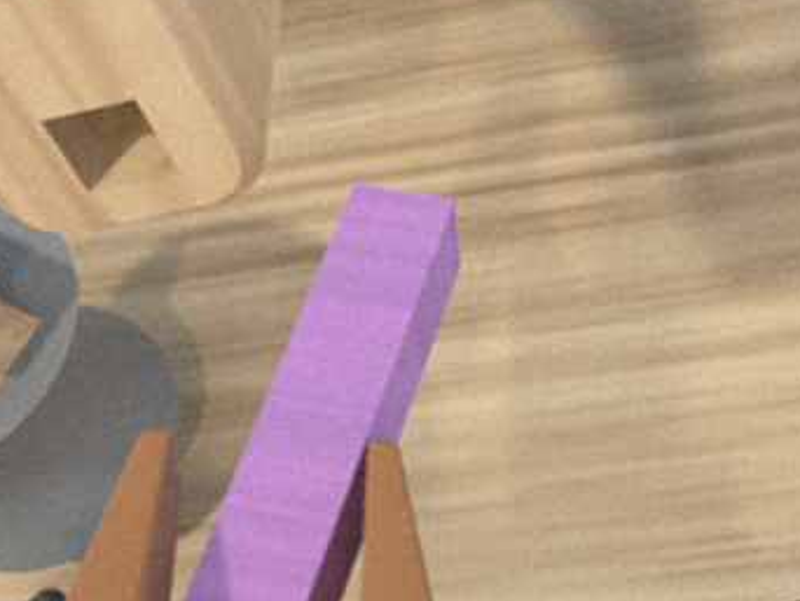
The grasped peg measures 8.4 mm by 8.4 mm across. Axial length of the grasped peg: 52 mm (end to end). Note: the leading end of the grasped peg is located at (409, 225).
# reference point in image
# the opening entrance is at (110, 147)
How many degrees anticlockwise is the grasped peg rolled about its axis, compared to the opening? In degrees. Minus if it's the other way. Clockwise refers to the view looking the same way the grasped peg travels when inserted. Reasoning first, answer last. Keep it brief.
Across its tip, its midline runs from (360, 216) to (457, 233)
Matched to the opening, that would run from (363, 224) to (455, 225)
So it's rolled about 14° clockwise
Answer: -14
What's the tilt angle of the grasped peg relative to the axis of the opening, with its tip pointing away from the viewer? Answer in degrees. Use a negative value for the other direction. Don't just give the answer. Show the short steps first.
If it were straight, the grasped peg would be seen about 46° from end-on
It's seen about 52° from end-on
Its rear end leans 52 - 46 = 6° away from the viewer, so its tip points toward the viewer
Answer: -6
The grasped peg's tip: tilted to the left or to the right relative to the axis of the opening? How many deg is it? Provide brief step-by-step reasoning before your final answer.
Tip at (409, 225)
30 mm back along its center line: (294, 525)
If it were straight, that would be at (398, 523)
The difference has a component of 100.1 px to the left
At about 13.64 px/mm, that's 100.1 / 13.64 = 7.3 mm
Its rear end leans asin(7.3 / 30) = 14° that way, so its tip points to the right
Answer: Right, 14°
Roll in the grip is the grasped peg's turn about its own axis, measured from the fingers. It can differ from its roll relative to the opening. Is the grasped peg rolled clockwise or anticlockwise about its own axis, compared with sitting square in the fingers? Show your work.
Across its tip, its midline runs from (360, 216) to (457, 233)
Square in the fingers, that would run from (360, 212) to (457, 238)
So it's rolled about 7° anticlockwise
Answer: Anticlockwise
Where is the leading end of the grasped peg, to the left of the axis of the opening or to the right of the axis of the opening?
Right
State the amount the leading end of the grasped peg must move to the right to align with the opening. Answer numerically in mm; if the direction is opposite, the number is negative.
-25.2
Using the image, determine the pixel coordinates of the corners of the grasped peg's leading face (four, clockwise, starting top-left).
(355, 182), (454, 199), (460, 266), (366, 249)
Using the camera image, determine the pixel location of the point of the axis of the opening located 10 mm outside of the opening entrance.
(95, 233)
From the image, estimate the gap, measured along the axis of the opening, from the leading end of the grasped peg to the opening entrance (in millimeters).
7.8 mm
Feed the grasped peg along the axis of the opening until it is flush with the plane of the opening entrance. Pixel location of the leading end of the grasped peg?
(411, 159)
